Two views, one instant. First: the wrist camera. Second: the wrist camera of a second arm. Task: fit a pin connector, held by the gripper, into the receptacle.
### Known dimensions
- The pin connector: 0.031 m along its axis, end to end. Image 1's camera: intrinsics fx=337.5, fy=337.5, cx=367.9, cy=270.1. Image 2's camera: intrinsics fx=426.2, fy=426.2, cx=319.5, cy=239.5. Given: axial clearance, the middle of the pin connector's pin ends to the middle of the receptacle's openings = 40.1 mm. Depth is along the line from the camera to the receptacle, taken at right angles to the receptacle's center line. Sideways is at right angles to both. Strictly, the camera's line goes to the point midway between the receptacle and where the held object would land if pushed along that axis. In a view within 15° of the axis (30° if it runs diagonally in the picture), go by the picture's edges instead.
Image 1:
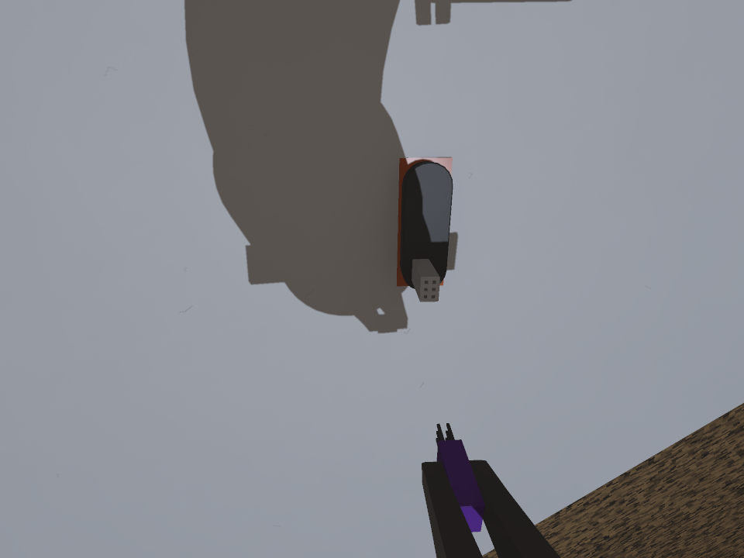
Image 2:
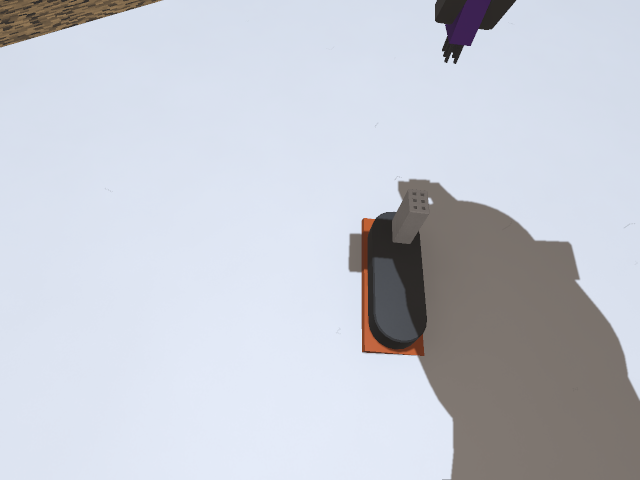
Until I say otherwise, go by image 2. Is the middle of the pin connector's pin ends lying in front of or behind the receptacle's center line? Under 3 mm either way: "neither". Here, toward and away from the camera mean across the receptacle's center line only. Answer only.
behind
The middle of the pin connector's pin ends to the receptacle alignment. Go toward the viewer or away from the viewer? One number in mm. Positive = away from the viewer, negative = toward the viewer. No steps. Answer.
-37
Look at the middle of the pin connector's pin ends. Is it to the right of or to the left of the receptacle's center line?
left
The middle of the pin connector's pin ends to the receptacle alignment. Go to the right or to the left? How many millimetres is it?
right, 15 mm
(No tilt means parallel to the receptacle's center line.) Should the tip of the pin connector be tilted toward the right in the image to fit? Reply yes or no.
no
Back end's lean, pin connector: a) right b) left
b
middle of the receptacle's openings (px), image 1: [429, 289]
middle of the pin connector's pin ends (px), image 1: [442, 431]
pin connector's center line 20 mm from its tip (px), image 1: [458, 483]
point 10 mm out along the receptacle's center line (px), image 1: [434, 299]
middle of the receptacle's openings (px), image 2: [419, 200]
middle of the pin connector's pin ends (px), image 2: [448, 56]
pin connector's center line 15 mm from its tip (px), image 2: [464, 18]
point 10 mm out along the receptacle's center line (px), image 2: [427, 186]
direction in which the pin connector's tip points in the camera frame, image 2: [-0.11, 0.54, 0.84]
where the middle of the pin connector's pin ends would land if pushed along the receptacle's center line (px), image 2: [415, 131]
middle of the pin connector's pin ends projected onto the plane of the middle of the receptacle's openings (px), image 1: [423, 365]
